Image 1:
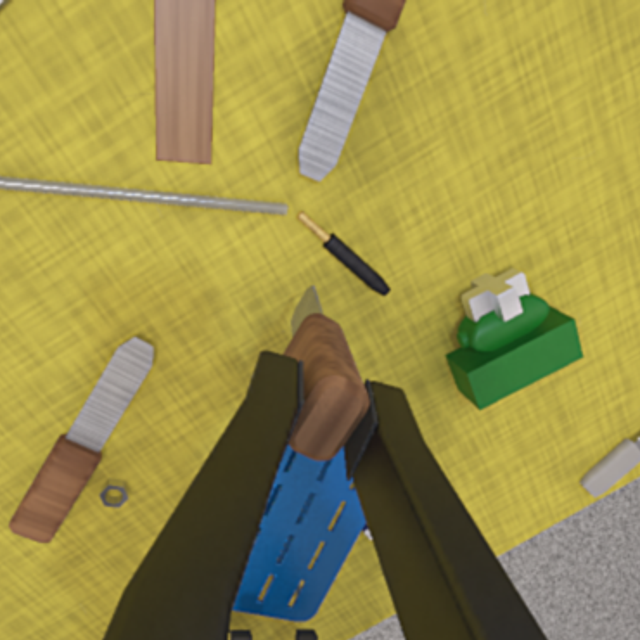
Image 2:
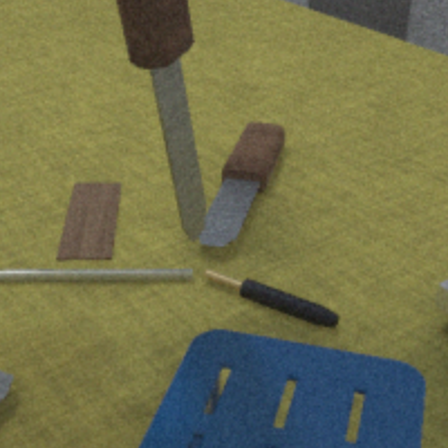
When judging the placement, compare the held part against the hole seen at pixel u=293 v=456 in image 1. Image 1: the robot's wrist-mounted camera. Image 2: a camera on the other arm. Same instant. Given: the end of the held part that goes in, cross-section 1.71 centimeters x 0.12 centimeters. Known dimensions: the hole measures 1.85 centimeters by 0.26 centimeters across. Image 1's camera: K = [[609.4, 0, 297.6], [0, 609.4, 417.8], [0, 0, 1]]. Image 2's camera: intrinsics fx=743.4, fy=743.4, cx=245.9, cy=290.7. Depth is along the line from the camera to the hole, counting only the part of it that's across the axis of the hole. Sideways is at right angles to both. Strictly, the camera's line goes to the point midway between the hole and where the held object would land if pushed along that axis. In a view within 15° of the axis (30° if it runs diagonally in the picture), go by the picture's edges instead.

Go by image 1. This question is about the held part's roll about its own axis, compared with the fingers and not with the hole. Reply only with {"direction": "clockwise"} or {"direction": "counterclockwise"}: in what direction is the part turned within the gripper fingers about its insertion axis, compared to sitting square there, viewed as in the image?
{"direction": "clockwise"}
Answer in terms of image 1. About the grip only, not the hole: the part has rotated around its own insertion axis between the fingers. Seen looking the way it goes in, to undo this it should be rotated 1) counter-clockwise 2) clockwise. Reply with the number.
1
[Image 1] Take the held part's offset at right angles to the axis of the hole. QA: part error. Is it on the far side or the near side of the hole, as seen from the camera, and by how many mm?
Near side, 66.4 mm
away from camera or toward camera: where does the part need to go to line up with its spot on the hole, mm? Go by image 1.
away from camera, 66.4 mm
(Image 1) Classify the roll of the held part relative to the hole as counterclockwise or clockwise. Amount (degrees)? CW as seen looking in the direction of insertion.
6.9 degrees clockwise
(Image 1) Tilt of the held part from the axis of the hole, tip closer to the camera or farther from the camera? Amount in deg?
5.3 degrees farther
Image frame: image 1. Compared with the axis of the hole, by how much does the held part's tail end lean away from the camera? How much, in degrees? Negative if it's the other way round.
-5.3
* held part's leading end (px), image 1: [301, 299]
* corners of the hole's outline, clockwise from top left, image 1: [298, 438], [303, 440], [288, 473], [283, 471]
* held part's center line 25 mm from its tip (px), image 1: [304, 315]
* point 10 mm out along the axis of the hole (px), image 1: [297, 467]
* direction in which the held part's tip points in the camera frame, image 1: [-0.05, -0.42, 0.90]
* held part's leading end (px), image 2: [198, 235]
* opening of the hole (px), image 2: [218, 386]
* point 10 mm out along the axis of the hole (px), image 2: [218, 357]
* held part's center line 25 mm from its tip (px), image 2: [185, 168]
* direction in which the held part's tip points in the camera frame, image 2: [0.13, 0.81, 0.57]
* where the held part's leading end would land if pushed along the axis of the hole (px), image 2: [198, 236]
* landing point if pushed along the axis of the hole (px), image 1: [301, 298]
